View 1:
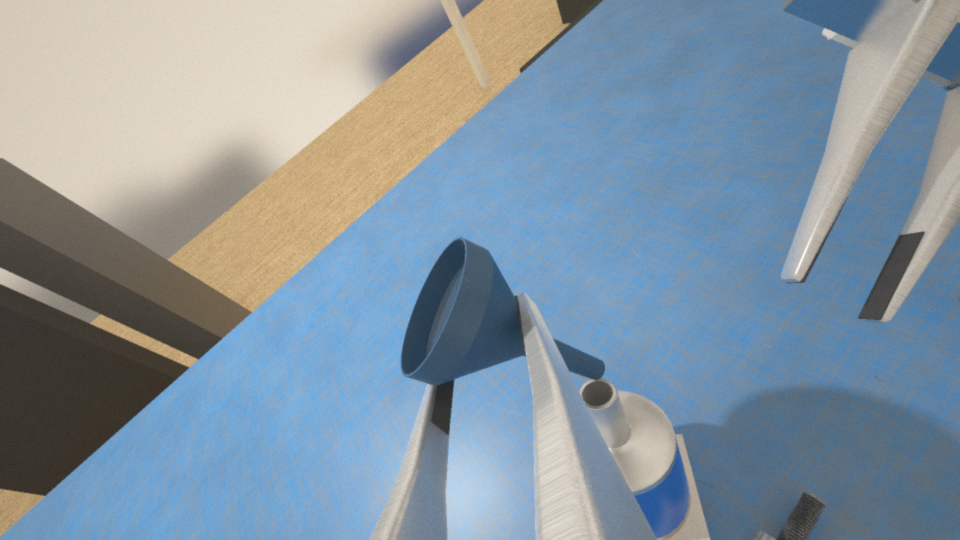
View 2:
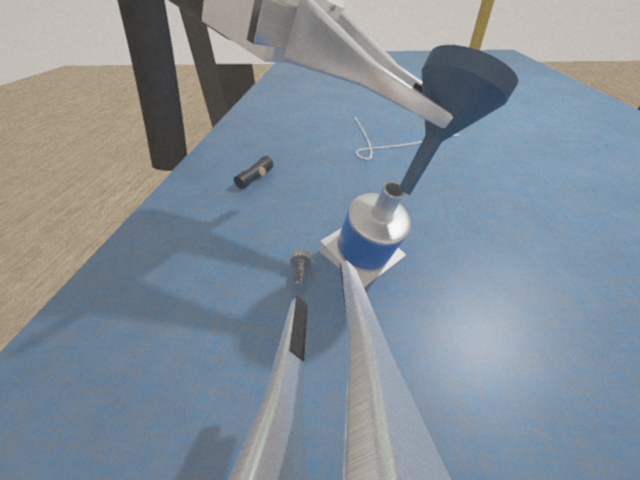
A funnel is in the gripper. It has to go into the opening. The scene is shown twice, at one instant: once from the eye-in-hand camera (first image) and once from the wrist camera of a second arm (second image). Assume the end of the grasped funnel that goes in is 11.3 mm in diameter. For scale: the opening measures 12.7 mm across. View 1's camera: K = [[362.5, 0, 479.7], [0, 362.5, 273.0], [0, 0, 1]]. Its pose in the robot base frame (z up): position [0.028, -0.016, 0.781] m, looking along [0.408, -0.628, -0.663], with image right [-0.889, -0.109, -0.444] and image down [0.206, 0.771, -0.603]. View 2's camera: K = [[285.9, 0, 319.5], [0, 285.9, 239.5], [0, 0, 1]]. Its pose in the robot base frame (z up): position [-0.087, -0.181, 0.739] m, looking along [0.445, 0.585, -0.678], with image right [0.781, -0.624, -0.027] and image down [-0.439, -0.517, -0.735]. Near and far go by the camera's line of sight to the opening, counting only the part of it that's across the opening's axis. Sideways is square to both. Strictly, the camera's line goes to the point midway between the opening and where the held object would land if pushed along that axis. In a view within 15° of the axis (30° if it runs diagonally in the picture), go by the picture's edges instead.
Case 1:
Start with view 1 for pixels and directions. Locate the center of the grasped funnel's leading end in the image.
(597, 369)

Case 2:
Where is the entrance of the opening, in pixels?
(597, 393)

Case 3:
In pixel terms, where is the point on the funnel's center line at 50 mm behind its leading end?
(498, 330)

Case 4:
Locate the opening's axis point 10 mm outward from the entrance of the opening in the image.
(590, 377)

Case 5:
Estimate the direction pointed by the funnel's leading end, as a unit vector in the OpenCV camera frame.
[0.86, 0.39, 0.33]

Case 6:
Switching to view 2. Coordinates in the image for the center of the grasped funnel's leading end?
(403, 192)

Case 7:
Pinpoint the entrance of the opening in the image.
(394, 189)

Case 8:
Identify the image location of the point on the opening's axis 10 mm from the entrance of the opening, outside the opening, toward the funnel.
(399, 178)

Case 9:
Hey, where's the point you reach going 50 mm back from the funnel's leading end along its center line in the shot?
(444, 118)

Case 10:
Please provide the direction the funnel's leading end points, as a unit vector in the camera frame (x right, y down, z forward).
[-0.41, 0.86, 0.32]

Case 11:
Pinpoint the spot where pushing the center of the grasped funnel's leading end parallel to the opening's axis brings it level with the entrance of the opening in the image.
(400, 197)

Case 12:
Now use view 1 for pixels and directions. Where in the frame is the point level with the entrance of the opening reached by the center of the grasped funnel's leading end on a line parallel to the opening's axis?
(600, 377)

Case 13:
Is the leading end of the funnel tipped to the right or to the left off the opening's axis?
Right

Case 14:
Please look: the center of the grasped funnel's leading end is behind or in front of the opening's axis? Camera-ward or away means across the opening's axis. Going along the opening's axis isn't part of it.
Behind

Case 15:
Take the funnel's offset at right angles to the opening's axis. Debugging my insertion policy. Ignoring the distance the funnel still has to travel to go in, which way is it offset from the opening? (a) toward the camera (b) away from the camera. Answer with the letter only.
b

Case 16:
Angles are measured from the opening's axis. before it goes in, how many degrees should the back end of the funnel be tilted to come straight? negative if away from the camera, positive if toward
-6°

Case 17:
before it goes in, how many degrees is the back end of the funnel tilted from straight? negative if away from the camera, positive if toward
+6°
